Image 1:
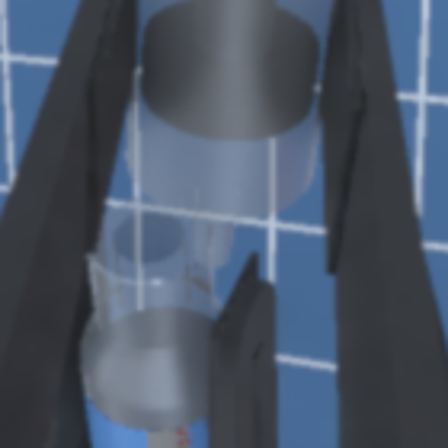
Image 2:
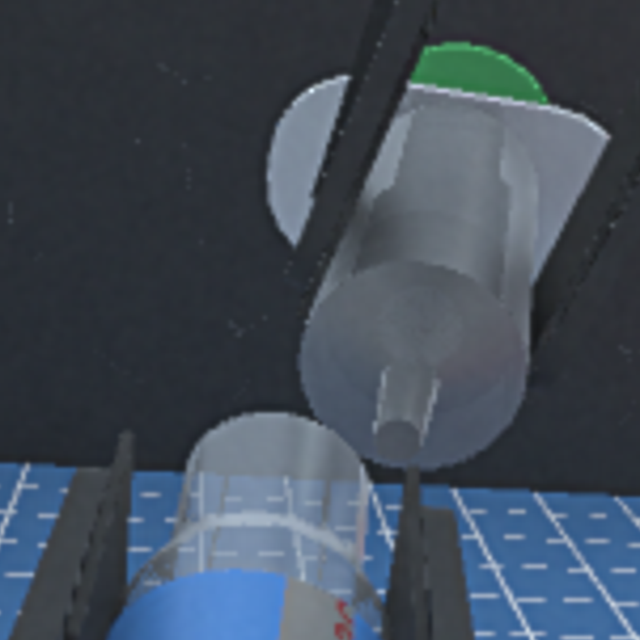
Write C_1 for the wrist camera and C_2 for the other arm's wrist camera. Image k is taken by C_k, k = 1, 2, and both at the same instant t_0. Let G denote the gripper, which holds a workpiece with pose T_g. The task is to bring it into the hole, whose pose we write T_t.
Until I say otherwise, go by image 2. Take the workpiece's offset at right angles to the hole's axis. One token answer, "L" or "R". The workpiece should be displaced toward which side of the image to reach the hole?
L

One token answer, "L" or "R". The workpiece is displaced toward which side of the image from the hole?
R

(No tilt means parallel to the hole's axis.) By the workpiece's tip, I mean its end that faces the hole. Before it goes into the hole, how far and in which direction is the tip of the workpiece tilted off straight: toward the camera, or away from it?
6° toward the camera

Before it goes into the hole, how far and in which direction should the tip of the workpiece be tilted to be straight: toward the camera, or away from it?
6° away from the camera

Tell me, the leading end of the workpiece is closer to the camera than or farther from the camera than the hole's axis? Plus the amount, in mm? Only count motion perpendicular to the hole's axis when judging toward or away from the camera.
Closer, 3.5 mm

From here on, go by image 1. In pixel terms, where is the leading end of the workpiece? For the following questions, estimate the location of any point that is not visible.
[212, 255]

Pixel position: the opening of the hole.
[149, 236]

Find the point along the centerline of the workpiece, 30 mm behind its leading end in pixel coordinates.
[233, 25]

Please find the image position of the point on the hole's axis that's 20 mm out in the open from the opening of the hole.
[137, 103]

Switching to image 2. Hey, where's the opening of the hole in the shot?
[277, 486]

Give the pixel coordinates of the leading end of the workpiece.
[398, 440]

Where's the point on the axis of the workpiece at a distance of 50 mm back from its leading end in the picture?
[441, 220]

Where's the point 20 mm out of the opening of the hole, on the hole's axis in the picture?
[296, 355]

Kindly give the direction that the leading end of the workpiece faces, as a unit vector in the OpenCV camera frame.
[-0.11, 0.56, -0.82]

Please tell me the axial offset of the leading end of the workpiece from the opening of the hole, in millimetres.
3.1 mm

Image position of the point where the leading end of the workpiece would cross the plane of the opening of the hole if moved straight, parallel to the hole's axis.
[397, 463]

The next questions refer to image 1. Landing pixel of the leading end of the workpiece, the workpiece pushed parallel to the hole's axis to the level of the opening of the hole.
[213, 275]

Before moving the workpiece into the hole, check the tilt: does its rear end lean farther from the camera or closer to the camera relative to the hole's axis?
Farther
